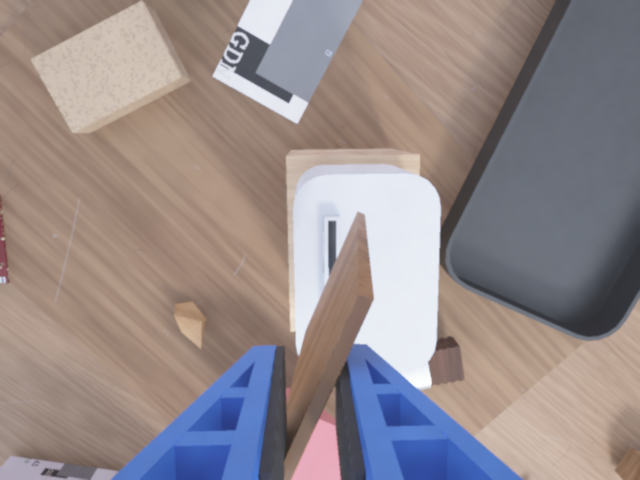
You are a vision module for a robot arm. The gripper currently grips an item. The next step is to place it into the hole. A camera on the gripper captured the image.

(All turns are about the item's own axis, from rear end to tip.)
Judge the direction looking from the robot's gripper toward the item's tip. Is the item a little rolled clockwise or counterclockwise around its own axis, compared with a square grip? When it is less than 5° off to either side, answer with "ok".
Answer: clockwise
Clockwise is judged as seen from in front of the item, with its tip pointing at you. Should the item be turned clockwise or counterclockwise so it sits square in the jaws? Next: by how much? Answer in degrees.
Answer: 23° clockwise
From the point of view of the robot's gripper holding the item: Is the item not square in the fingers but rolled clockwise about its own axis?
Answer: yes
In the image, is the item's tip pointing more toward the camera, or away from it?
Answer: away
